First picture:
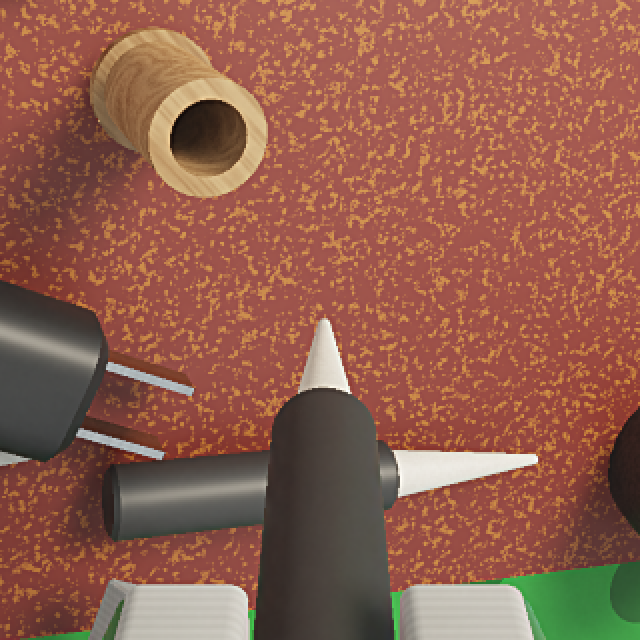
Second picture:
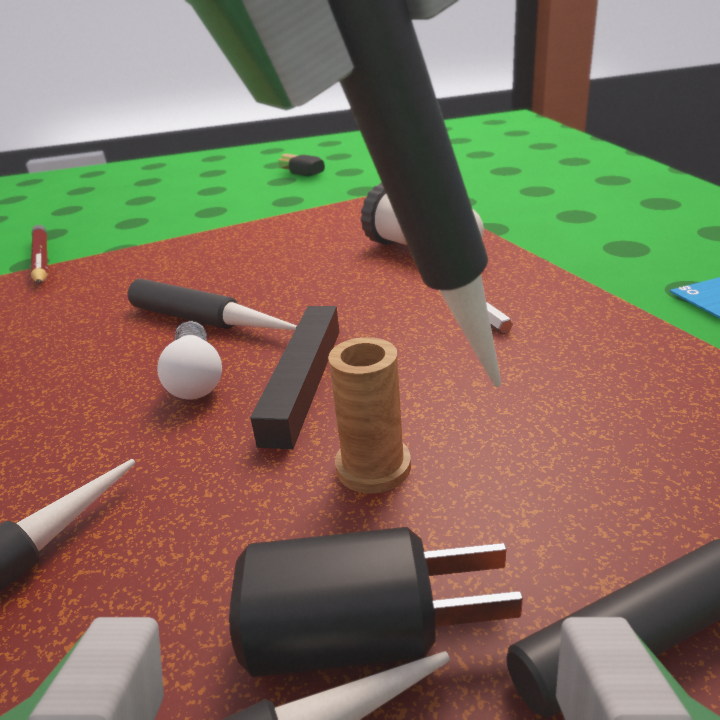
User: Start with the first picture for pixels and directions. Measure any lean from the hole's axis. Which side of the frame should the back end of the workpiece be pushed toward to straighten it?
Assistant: Right
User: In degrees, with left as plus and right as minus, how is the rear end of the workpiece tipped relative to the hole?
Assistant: +21°
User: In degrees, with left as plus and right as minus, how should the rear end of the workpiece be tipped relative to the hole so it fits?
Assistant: -21°
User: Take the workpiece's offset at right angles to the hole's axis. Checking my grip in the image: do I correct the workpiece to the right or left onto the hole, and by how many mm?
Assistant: Left, 18 mm
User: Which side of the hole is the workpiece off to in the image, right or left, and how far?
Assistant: Right, 18 mm
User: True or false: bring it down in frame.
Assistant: False
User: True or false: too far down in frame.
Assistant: True
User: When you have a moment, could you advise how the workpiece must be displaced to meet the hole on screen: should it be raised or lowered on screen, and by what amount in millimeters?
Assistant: Raised, 32 mm
